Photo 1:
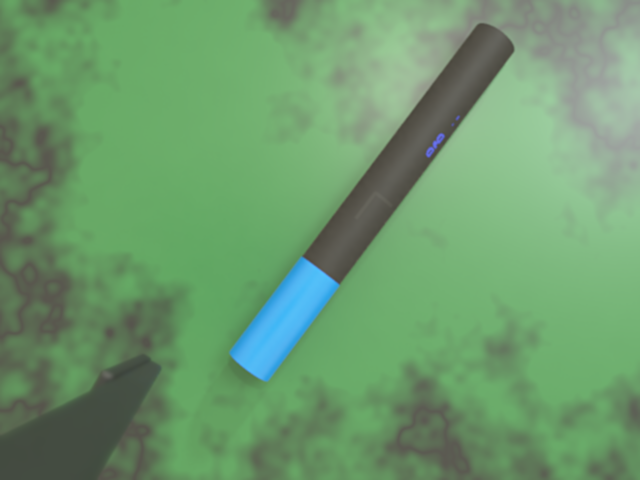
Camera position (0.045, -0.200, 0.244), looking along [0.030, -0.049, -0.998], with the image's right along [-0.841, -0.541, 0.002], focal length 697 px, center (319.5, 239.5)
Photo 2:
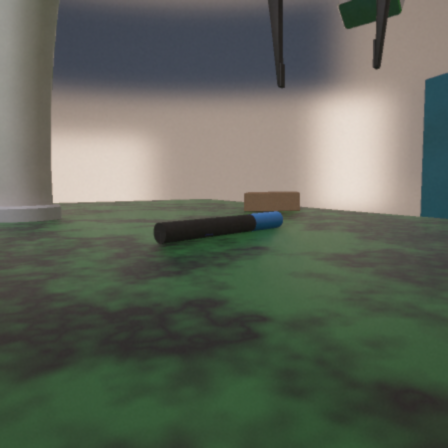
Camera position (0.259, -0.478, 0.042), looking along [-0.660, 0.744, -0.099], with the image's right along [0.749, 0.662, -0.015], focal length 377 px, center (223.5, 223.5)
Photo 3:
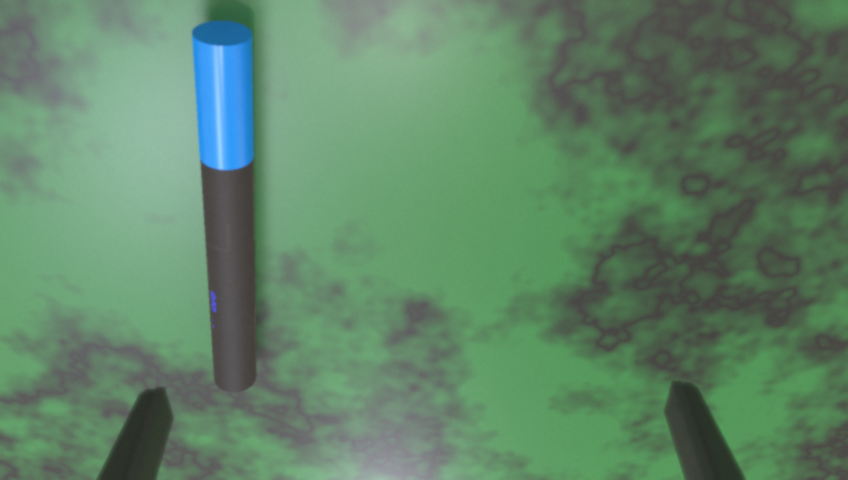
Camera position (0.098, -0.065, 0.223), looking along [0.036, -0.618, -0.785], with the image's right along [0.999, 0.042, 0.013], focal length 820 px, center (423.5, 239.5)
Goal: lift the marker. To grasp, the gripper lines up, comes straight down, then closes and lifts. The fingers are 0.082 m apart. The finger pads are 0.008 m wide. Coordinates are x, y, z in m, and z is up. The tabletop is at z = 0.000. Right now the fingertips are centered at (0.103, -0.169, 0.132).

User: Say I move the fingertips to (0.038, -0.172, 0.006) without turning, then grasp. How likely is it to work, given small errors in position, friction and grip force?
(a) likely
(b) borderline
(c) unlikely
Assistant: a

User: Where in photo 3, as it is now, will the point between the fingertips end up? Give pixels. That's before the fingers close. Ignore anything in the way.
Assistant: (186, 57)
